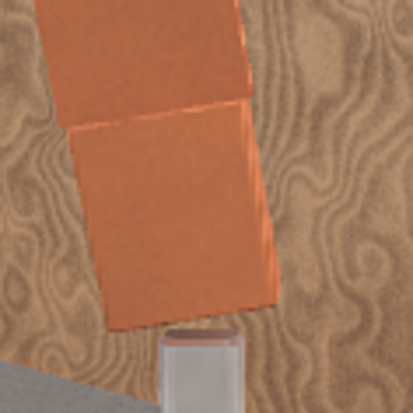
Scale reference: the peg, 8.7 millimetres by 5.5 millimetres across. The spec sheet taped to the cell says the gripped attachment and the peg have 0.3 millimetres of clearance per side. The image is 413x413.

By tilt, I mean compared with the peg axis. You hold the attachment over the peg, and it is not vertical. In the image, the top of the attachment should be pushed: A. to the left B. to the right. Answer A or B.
B
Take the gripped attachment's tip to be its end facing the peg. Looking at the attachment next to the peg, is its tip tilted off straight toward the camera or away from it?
Its tip is tilted off toward the camera.
